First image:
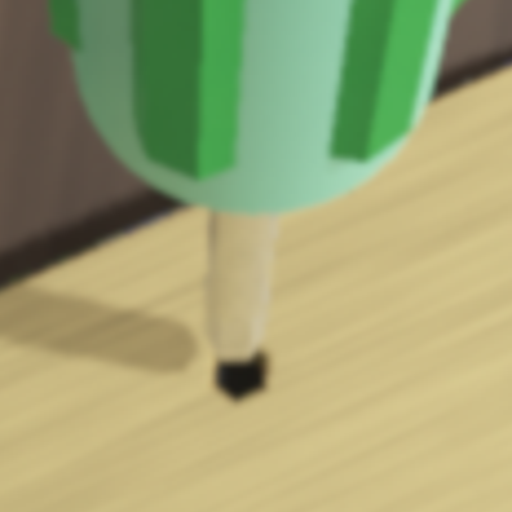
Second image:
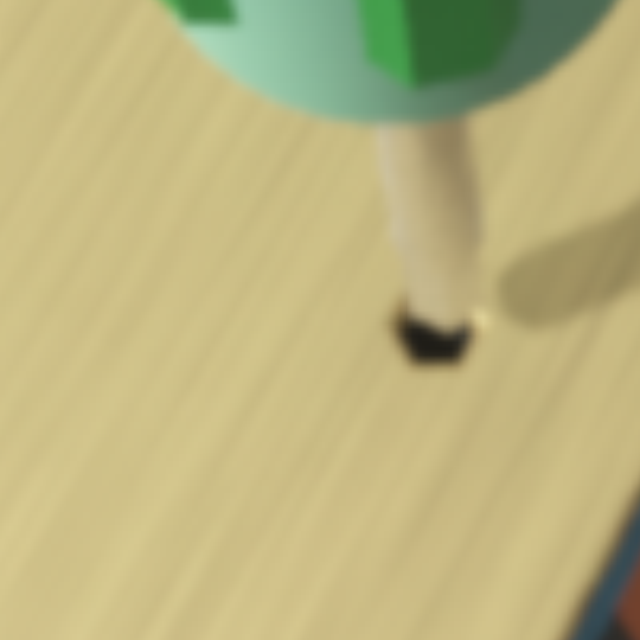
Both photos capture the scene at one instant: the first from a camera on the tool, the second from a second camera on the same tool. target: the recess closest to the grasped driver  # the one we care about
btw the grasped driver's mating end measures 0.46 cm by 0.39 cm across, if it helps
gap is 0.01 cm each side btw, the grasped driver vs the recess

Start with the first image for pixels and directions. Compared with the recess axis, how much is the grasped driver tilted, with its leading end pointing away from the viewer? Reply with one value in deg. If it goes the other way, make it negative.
1
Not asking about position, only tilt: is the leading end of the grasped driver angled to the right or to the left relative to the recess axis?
left
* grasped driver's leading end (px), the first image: [234, 334]
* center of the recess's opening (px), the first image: [239, 368]
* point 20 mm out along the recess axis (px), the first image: [233, 283]
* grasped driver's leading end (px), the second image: [445, 289]
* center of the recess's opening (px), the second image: [436, 324]
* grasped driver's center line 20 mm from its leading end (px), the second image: [430, 163]
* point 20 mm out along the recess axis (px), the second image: [436, 198]
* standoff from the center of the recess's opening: 6.8 mm
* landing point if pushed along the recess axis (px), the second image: [445, 330]
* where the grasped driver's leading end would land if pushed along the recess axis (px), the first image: [236, 361]
